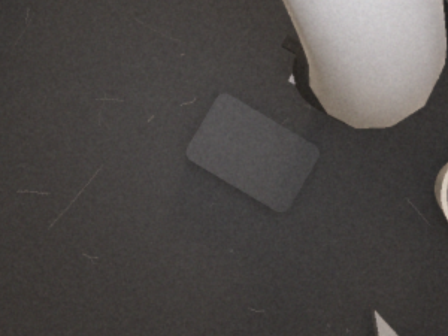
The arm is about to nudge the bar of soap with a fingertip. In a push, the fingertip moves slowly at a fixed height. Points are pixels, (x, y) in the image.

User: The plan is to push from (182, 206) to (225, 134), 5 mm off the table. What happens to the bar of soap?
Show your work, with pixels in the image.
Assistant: In the image, it goes mostly up.
The center of mass is at (252, 152).
The push's line passes left of the center of mass.
Pushing up, left of the center of mass, turns it clockwise.
Answer: It slides, and turns clockwise by about 30° (seen from above).
